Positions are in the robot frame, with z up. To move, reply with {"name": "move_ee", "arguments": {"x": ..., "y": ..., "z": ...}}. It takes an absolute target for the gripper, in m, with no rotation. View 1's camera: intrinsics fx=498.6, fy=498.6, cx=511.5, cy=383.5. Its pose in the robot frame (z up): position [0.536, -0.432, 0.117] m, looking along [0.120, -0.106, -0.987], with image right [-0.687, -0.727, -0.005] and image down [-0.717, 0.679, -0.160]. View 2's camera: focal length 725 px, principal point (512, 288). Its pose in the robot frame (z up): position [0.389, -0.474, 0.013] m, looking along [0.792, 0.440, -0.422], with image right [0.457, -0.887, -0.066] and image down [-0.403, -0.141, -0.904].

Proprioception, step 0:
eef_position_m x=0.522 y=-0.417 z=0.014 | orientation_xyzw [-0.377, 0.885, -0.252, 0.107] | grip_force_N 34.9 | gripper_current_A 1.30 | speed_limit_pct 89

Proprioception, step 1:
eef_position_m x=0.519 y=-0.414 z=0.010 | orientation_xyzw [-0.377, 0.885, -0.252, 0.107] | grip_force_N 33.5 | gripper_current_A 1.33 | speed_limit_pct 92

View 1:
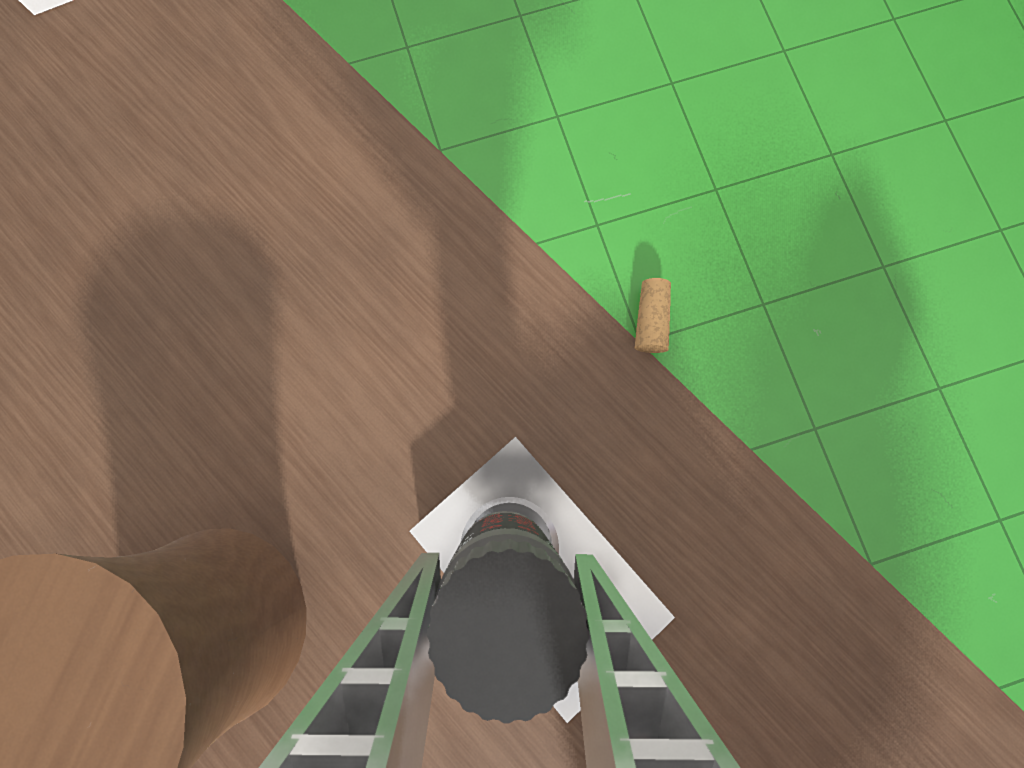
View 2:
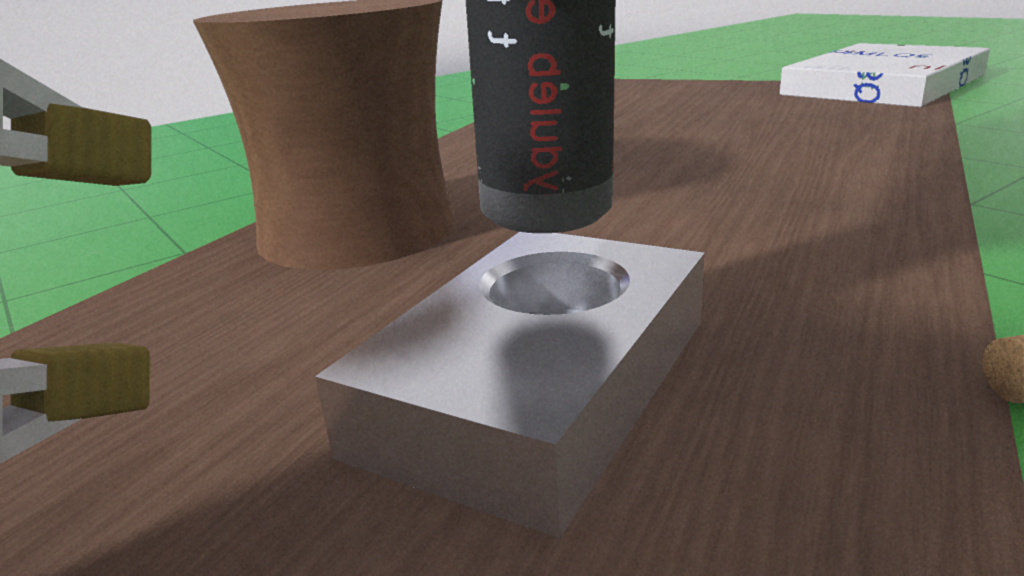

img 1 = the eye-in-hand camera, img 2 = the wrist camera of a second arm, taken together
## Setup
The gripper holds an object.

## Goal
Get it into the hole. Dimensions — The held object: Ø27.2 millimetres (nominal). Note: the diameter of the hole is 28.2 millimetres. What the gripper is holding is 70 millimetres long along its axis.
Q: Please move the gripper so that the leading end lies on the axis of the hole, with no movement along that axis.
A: {"name": "move_ee", "arguments": {"x": 0.519, "y": -0.415, "z": 0.010}}

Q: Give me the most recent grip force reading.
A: 33.5 N

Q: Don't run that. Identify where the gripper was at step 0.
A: x=0.522 y=-0.417 z=0.014
